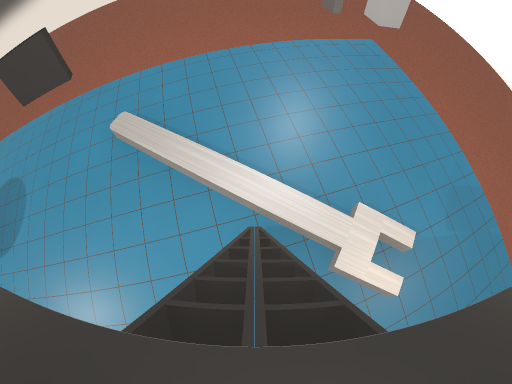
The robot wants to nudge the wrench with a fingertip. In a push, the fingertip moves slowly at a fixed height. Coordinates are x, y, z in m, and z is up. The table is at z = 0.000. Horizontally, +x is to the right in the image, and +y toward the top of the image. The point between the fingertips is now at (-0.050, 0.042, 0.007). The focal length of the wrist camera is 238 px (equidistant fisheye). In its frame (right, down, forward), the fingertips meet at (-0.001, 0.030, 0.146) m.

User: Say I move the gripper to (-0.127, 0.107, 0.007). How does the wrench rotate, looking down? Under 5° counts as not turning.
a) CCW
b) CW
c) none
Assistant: c

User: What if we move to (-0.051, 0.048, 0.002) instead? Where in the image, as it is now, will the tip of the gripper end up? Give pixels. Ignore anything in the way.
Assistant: (252, 232)
